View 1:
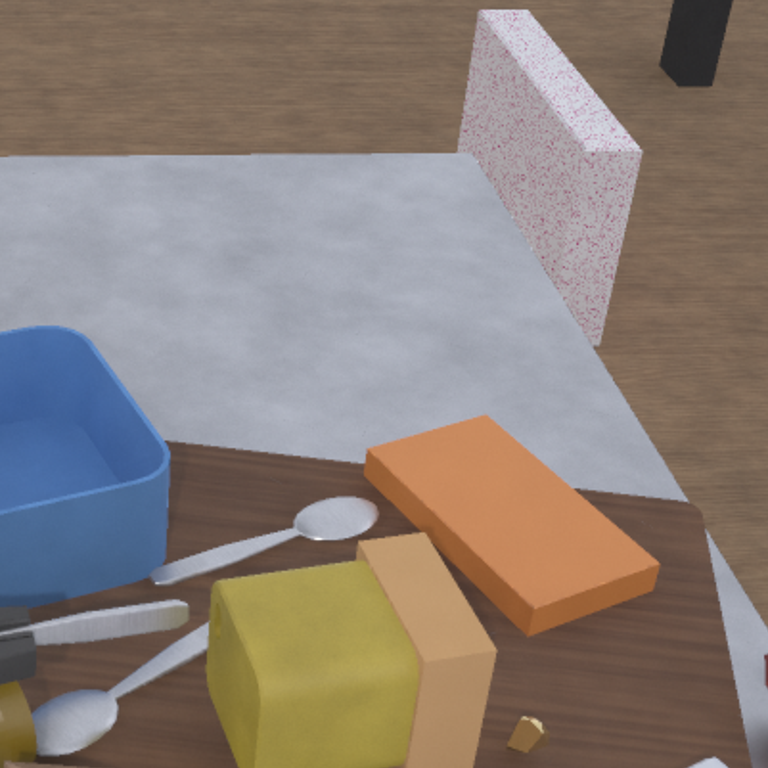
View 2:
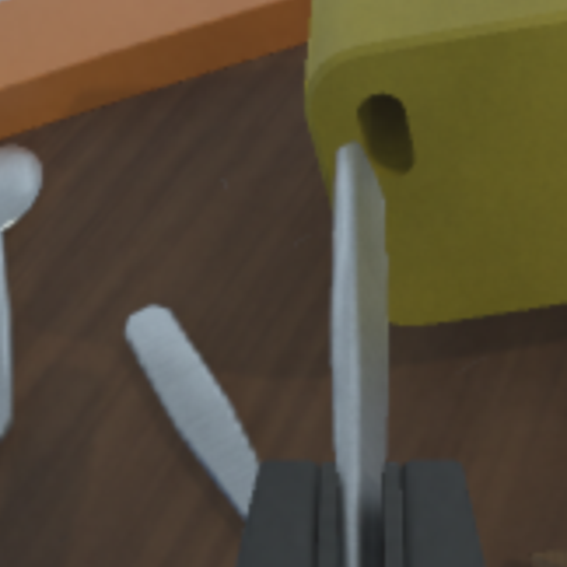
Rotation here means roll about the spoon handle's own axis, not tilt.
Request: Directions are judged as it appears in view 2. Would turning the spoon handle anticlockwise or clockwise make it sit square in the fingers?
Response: clockwise
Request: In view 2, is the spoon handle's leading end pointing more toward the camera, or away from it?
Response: away
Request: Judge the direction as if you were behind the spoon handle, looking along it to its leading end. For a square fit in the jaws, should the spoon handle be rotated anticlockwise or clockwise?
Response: clockwise
